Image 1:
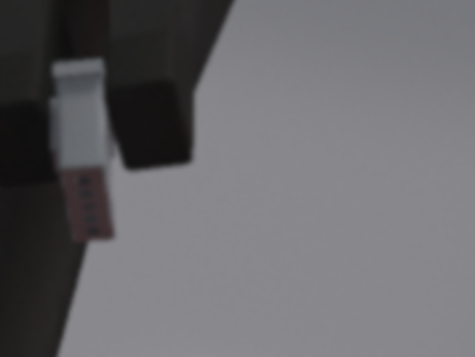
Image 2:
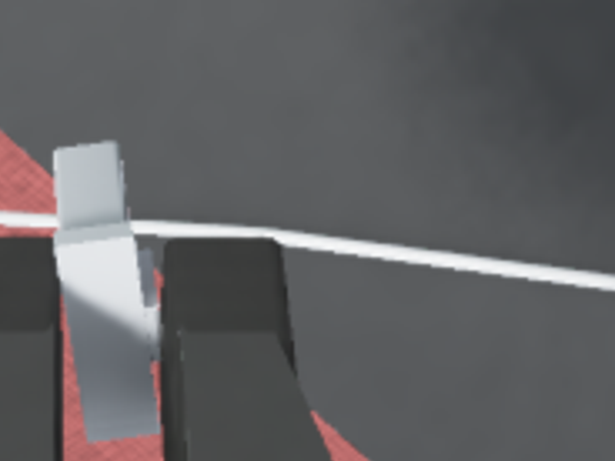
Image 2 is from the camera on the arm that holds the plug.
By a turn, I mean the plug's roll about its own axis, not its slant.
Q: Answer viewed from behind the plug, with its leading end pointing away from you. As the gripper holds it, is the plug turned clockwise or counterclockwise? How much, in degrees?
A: Counterclockwise, 8°

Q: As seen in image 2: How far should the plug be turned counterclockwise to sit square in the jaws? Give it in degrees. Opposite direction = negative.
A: -8

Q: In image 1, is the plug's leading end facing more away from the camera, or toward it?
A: Toward
